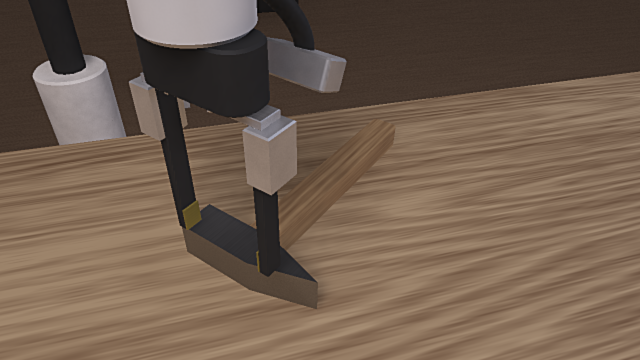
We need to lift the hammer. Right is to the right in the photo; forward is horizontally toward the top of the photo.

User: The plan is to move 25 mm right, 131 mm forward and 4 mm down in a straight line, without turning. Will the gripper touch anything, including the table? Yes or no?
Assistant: No
